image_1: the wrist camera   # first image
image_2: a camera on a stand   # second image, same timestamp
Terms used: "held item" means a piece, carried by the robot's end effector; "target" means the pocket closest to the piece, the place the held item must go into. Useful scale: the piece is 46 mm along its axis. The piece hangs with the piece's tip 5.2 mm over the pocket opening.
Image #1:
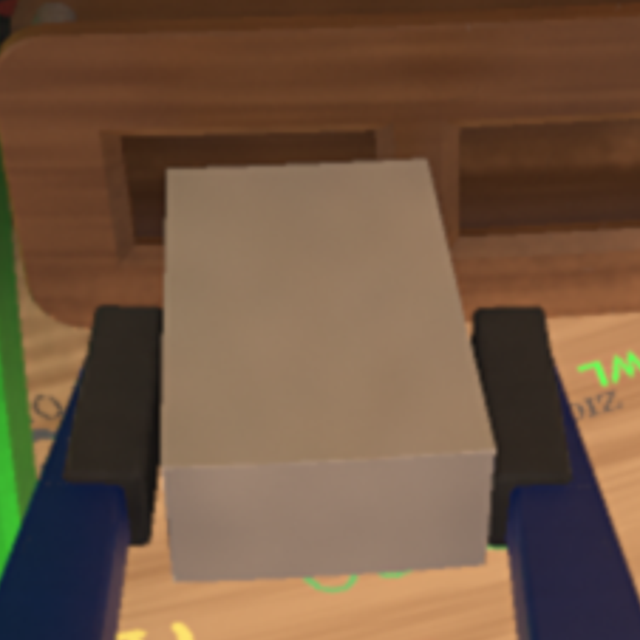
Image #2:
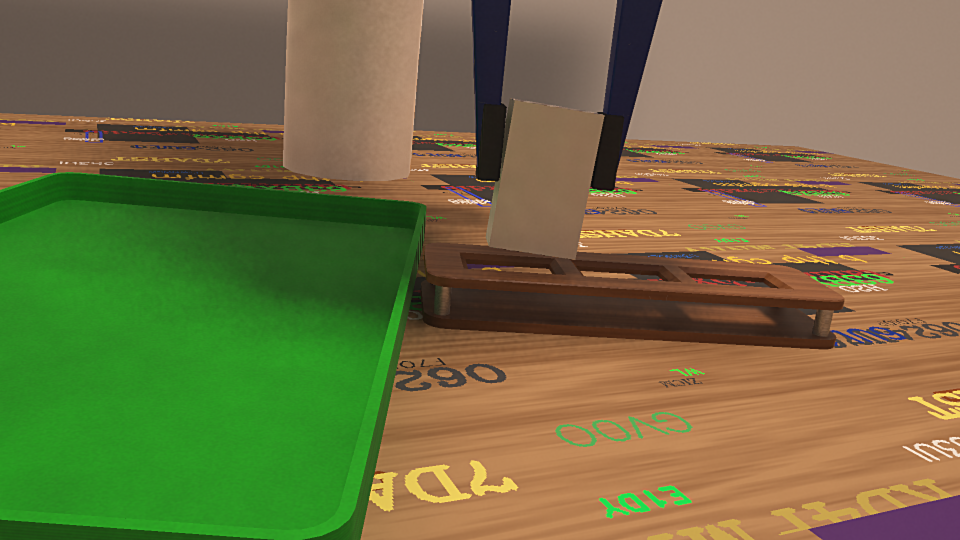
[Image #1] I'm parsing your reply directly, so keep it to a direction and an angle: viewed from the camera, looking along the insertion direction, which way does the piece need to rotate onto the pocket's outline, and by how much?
counterclockwise 2°

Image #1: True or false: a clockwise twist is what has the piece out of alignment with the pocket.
True

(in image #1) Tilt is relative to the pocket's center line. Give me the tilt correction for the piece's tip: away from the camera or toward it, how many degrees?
Toward the camera, 2°

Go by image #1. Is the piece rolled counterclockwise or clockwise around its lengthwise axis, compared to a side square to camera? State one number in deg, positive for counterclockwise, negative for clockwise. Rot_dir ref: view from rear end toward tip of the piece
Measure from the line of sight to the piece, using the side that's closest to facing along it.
-4

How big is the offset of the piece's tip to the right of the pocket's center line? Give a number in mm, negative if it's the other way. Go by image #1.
5.4

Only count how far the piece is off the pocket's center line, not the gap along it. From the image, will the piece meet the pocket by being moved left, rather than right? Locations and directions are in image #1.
Yes

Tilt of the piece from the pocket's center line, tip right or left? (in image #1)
Left
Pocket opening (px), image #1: (251, 198)
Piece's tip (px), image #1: (298, 220)
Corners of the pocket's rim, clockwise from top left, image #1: (118, 144), (376, 138), (379, 248), (133, 253)
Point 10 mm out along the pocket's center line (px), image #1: (246, 253)
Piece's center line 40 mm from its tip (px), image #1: (324, 476)
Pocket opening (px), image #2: (511, 263)
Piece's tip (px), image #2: (529, 248)
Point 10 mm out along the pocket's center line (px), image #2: (514, 233)
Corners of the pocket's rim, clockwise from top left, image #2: (465, 254), (550, 259), (558, 272), (469, 267)
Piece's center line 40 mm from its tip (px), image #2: (552, 124)
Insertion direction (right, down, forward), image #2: [-0.09, 0.96, 0.27]
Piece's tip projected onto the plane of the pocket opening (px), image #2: (527, 263)
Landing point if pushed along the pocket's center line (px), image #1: (299, 193)
